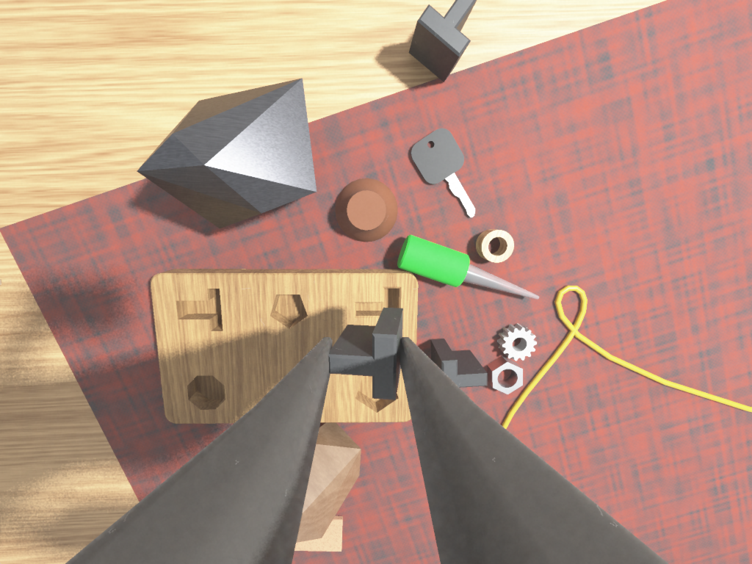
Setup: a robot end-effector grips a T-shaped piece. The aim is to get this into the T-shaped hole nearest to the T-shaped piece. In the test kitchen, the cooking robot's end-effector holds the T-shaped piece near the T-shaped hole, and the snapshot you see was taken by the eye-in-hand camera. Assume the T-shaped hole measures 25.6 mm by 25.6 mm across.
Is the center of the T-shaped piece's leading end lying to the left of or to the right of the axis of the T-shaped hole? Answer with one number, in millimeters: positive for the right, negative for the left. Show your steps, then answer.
Leading end at [375, 333], T-shaped hole at [377, 309]
Gap along the axis ≈ 47.2 mm
Pushed straight in, it lands at [373, 307]
Its miss has a component of 4.0 px to the left
Scale that way ≈ 1.7 px/mm
Offset = 4.0 / 1.7 = 2.4 mm
So: -2.4

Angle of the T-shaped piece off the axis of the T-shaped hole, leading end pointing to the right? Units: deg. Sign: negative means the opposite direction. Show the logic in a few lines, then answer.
Leading end at [375, 333]
30 mm back along its center line: [364, 359]
If it were straight, that would be at [376, 358]
The difference has a component of 12.6 px to the left
At about 2.63 px/mm, that's 12.6 / 2.63 = 4.8 mm
Its back end leans asin(4.8 / 30) = 9° that way, so its leading end points to the right
So: 9

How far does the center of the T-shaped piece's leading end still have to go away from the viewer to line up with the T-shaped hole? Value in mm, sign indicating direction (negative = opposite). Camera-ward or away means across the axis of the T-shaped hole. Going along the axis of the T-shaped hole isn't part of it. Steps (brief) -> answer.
Leading end at [375, 333], T-shaped hole at [377, 309]
Gap along the axis ≈ 47.2 mm
Pushed straight in, it lands at [373, 307]
Its miss has a component of 3.2 px toward the viewer
Scale that way ≈ 1.65 px/mm
Offset = 3.2 / 1.65 = 1.9 mm
So: 1.9
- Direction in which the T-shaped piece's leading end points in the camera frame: [0.14, -0.20, 0.97]
